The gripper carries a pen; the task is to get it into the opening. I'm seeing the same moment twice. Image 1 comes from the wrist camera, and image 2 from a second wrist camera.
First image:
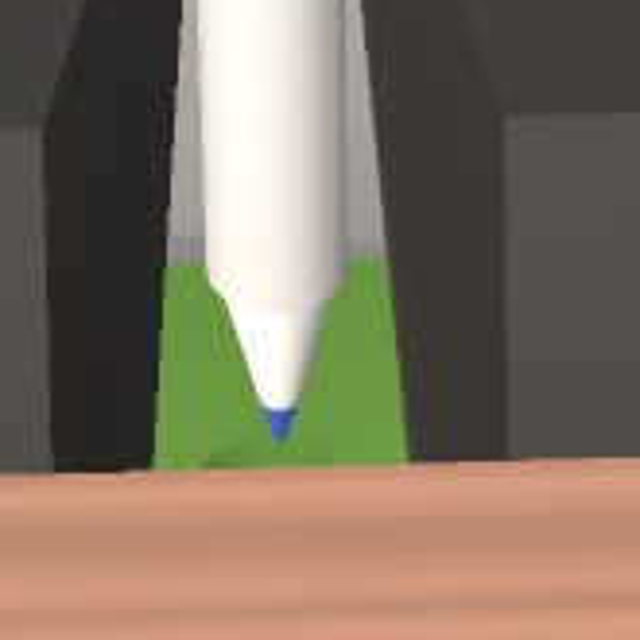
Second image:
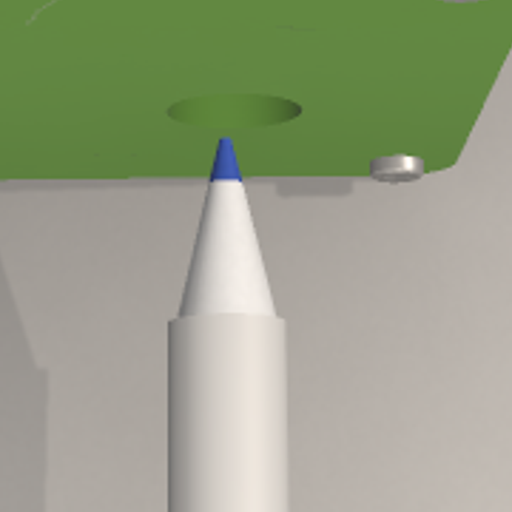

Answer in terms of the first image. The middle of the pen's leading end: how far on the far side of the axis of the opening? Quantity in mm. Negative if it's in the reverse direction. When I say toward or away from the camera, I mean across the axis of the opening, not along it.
4
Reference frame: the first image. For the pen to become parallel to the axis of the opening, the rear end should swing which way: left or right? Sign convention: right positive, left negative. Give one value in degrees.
0
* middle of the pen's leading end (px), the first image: x=280, y=436
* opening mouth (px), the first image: x=270, y=495
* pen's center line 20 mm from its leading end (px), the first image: x=275, y=207
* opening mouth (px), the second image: x=234, y=111
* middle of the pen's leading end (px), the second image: x=225, y=139
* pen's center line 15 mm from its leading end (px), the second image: x=226, y=321
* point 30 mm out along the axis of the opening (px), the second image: x=238, y=493
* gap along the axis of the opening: 1 mm
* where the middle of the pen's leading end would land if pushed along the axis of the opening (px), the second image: x=225, y=124
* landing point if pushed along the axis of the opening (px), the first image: x=280, y=450
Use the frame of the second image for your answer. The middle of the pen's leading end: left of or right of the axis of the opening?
left
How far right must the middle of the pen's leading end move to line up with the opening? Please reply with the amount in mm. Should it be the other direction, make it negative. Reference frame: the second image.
1
